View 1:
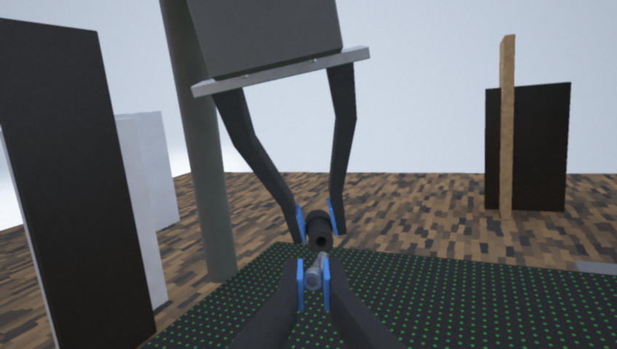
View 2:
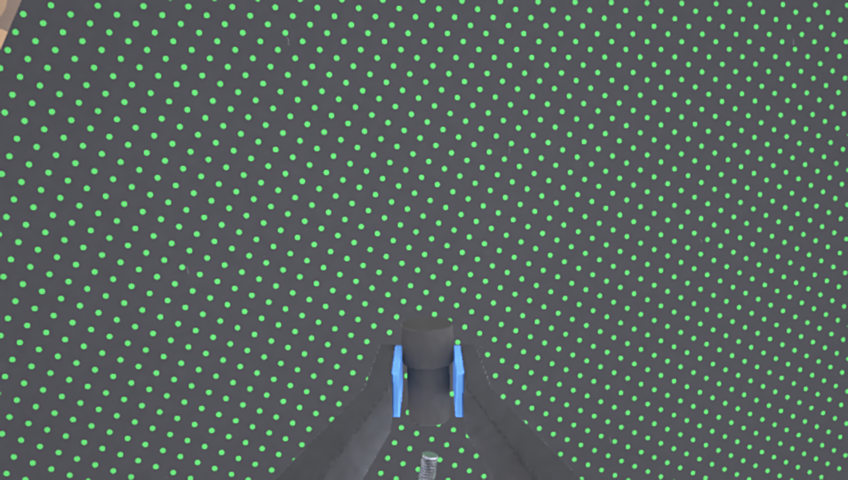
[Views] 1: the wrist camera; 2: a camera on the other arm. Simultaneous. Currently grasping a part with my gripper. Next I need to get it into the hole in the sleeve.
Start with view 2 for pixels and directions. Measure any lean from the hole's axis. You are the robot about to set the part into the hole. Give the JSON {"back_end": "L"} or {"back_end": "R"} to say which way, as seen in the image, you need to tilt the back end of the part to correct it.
{"back_end": "R"}
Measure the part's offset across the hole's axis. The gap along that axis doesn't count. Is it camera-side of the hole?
No.
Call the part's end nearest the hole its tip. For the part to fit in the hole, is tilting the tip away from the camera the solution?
No
